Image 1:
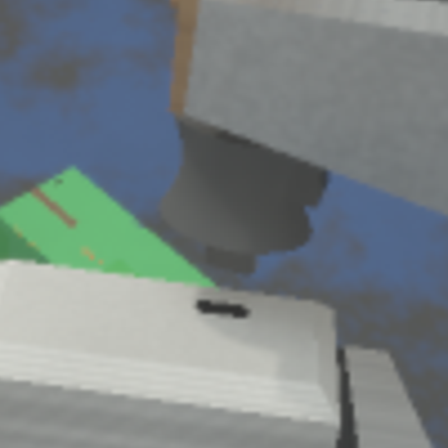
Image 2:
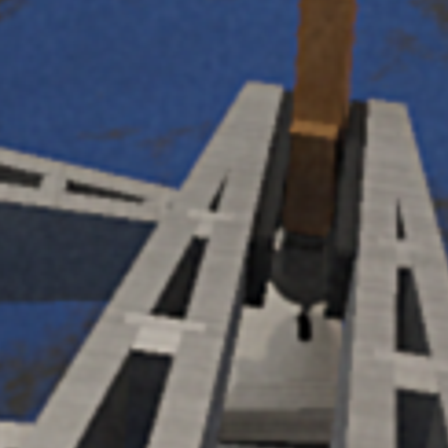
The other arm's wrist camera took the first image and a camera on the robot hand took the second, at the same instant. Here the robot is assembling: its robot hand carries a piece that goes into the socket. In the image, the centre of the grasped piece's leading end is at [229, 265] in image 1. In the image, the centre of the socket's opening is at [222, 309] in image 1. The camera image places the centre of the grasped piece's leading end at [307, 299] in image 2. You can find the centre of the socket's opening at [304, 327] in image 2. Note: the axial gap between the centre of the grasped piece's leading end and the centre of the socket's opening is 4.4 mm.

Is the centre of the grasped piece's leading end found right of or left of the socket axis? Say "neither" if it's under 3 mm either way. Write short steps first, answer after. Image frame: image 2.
Tip at [307, 299], socket at [304, 327]
Gap along the axis ≈ 4.4 mm
Pushed straight in, it lands at [304, 327]
Its miss has a component of 0.0 px left
Scale that way ≈ 8.29 px/mm
Offset = 0.0 / 8.29 = 0.0 mm
Answer: neither
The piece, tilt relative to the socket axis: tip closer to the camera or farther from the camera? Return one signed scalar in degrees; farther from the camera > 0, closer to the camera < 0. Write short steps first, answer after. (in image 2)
Tip at [307, 299]
30 mm back along its center line: [323, 82]
If it were straight, that would be at [333, 87]
The difference has a component of 4.0 px farther from the camera
At about 5.16 px/mm, that's 4.0 / 5.16 = 0.8 mm
Its rear end leans asin(0.8 / 30) = 2° that way, so its tip points closer to the camera
Answer: -2
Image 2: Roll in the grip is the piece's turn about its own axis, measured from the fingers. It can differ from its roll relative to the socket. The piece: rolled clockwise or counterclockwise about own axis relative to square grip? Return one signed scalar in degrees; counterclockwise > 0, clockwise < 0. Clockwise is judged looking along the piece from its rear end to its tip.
-5
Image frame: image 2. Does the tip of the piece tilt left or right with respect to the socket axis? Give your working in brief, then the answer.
Tip at [307, 299]
30 mm back along its center line: [323, 82]
If it were straight, that would be at [333, 87]
The difference has a component of 10.2 px left
At about 9.29 px/mm, that's 10.2 / 9.29 = 1.1 mm
Its rear end leans asin(1.1 / 30) = 2° that way, so its tip points right
Answer: right
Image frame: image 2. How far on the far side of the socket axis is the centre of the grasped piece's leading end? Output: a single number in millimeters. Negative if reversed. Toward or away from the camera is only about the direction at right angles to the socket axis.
0.0
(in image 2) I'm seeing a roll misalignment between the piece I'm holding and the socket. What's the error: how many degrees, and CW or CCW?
14° CW
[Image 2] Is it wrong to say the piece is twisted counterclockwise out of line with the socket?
Yes
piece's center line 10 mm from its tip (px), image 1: [242, 162]
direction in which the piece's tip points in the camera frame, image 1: [-0.09, 0.87, 0.49]
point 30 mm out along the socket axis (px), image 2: [329, 121]
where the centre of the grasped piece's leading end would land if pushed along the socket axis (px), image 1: [222, 309]
